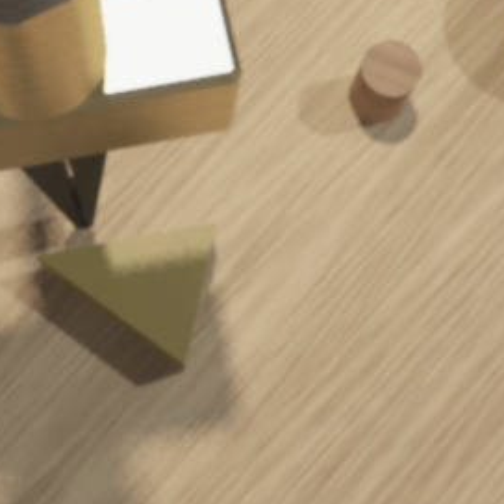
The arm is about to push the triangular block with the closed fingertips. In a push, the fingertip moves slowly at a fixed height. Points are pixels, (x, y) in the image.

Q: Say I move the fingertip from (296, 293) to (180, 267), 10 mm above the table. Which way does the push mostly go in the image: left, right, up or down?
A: left

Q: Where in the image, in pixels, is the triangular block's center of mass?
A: (146, 286)

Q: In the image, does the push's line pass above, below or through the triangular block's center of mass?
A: Above it

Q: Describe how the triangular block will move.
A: It slides, and turns counterclockwise by about 20° (seen from above).
